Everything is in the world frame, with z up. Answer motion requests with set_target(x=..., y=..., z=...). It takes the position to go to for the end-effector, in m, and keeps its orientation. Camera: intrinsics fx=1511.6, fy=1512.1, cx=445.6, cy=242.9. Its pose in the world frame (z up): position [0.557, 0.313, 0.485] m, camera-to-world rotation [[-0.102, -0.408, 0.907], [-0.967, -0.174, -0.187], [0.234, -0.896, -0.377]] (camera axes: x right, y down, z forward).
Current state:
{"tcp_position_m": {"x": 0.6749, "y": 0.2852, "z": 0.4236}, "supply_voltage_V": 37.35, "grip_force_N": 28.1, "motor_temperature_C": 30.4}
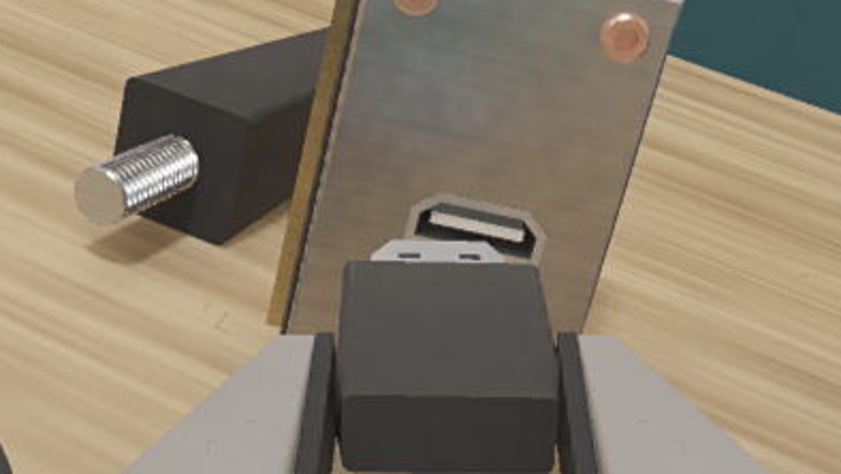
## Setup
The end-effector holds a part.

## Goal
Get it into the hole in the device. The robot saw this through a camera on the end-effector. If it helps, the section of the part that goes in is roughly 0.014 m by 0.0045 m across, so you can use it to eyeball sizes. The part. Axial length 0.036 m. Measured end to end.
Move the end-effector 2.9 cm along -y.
set_target(x=0.6749, y=0.2562, z=0.4236)
